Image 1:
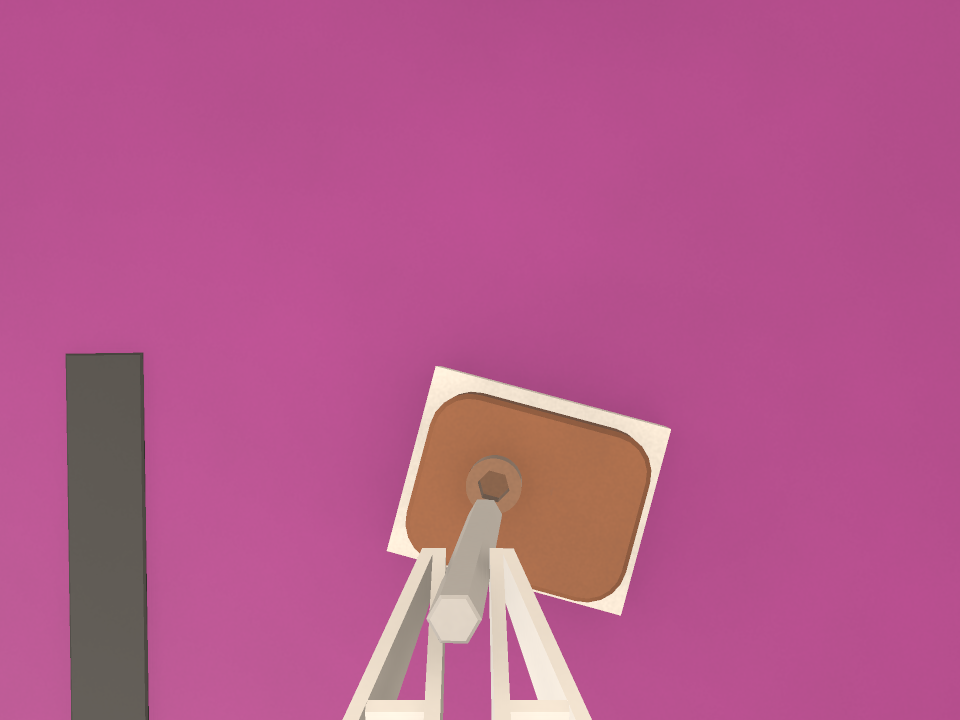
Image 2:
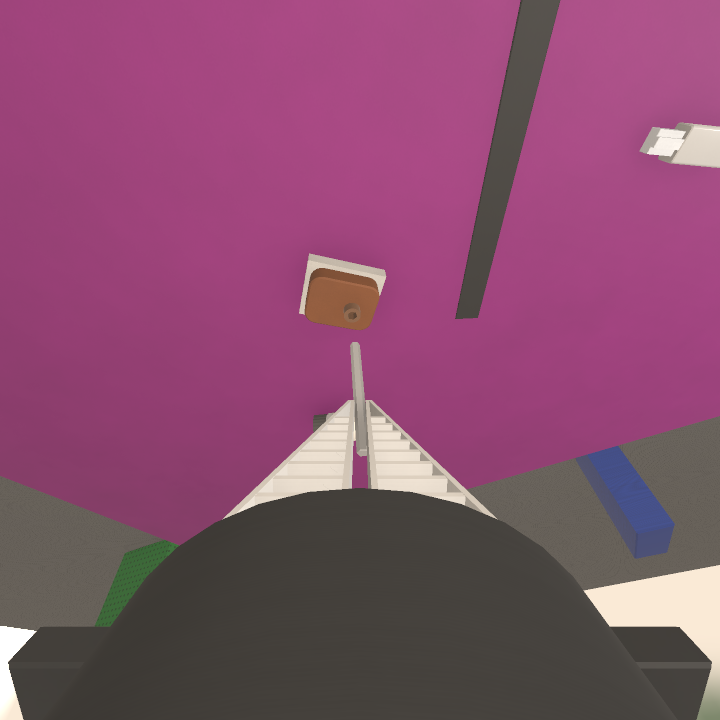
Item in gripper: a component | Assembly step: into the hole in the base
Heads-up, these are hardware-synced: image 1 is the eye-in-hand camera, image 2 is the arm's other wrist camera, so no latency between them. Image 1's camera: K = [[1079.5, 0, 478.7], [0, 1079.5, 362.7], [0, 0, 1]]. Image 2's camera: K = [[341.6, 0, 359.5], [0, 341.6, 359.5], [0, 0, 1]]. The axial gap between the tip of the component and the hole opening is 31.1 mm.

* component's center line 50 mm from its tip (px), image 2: (360, 411)
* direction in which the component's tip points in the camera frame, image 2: [-0.06, -0.67, 0.74]
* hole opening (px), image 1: (493, 486)
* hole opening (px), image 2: (352, 315)
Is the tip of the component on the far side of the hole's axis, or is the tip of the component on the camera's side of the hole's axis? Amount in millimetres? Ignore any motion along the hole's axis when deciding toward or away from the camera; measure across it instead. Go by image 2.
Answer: camera's side, 0.9 mm
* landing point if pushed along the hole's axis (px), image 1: (492, 490)
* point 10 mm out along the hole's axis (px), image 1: (491, 492)
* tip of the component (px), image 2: (354, 344)
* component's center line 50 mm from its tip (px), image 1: (467, 574)
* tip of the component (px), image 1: (485, 513)
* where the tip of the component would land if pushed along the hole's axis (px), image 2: (352, 314)
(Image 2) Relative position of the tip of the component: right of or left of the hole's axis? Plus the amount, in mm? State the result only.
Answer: right, 0.3 mm
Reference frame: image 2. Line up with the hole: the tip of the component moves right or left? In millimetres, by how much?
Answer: left, 0.3 mm
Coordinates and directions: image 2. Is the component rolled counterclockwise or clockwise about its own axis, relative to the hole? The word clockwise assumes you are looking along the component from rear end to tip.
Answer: counterclockwise
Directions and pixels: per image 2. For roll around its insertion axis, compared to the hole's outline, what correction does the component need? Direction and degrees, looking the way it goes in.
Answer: Clockwise 14.8°
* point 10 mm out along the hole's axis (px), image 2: (352, 324)
